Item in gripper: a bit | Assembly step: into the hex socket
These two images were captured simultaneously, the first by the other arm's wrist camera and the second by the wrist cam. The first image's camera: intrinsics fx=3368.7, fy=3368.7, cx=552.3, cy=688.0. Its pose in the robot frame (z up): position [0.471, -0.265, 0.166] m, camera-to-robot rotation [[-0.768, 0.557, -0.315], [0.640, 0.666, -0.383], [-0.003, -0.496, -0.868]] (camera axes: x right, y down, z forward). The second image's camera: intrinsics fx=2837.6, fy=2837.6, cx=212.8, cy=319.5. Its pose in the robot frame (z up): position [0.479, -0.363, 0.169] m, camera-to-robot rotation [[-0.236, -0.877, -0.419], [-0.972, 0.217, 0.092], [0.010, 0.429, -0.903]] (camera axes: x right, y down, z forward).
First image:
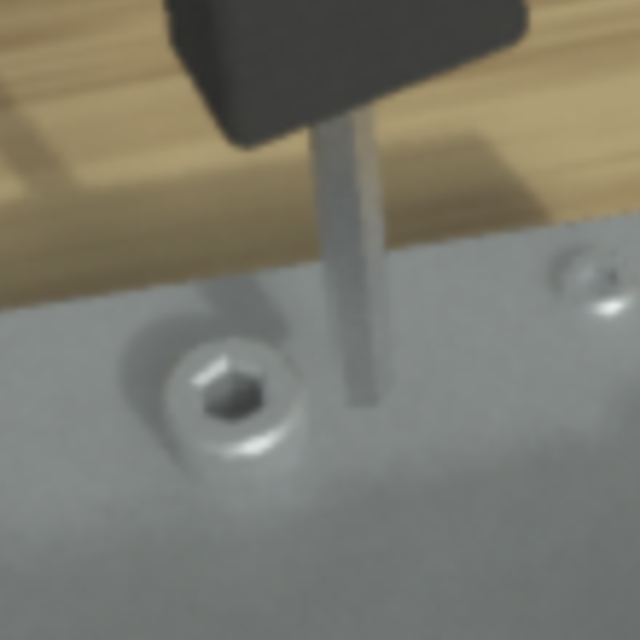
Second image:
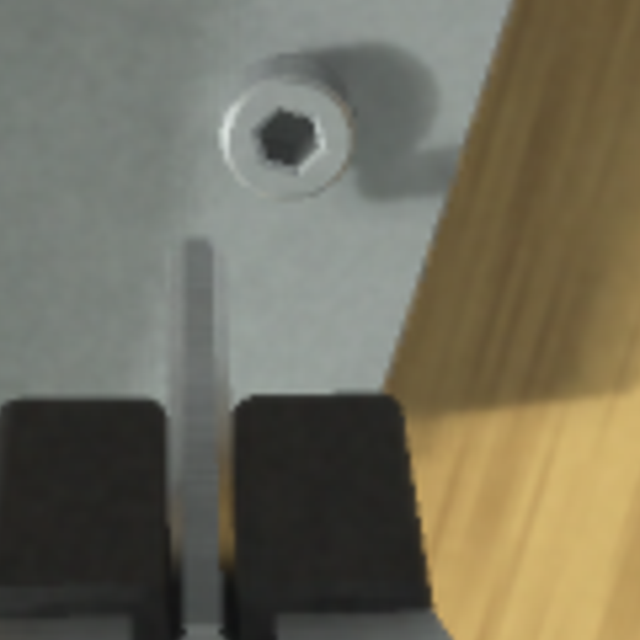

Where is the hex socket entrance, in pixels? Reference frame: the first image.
[231, 391]

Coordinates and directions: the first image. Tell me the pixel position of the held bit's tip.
[364, 386]

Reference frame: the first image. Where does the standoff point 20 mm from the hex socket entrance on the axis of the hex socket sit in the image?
[195, 152]

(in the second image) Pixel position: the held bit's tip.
[197, 257]

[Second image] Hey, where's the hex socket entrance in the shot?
[289, 141]

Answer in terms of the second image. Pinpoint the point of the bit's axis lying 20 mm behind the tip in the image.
[200, 420]

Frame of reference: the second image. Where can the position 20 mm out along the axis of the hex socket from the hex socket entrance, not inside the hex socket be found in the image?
[302, 288]

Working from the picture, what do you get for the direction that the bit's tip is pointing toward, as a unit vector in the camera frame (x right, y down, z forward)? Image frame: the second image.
[-0.01, -0.43, 0.90]

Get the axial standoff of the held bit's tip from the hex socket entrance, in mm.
3.6

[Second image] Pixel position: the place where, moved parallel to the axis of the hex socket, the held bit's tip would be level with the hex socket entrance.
[197, 232]

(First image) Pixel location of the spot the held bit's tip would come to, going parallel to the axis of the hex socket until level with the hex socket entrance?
[368, 425]

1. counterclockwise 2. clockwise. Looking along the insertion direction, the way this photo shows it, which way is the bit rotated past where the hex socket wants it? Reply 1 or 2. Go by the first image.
1

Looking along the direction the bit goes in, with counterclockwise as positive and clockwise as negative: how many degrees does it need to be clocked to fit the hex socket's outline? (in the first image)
-16°

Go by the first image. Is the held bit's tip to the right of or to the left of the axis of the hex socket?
right

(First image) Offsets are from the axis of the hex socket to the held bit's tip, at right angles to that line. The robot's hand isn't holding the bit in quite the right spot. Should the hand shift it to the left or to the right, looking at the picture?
It should shift it to the left.

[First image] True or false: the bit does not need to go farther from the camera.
False

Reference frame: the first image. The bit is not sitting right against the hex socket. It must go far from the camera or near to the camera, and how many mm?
Far from the camera, by 3.2 mm.
